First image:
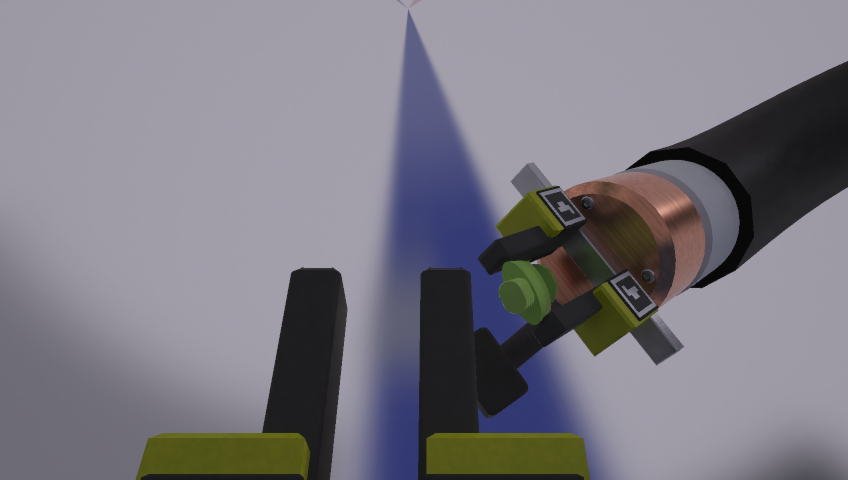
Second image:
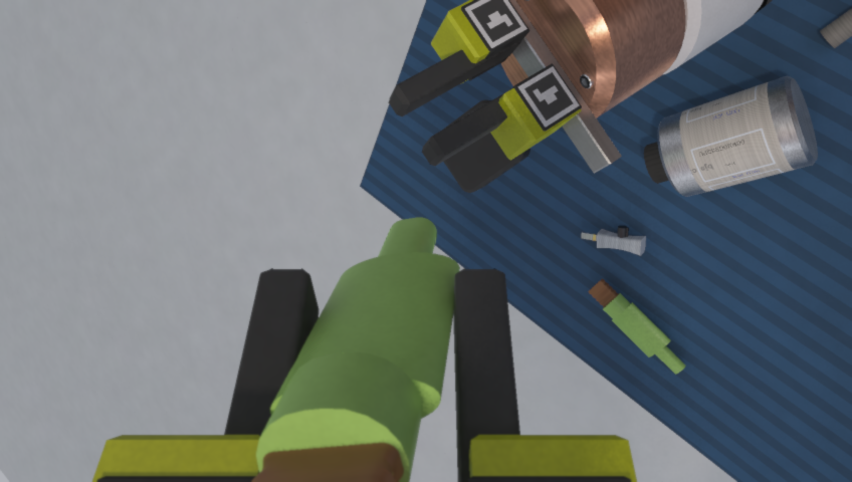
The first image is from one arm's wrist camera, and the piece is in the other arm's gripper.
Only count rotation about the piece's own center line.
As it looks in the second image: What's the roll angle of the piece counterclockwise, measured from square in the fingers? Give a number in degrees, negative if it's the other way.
11
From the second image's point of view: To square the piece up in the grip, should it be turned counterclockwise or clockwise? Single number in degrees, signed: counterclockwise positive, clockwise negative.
-11
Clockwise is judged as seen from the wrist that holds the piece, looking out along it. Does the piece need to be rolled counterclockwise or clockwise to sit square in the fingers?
Clockwise
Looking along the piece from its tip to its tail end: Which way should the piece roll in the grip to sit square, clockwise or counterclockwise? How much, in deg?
11° counterclockwise
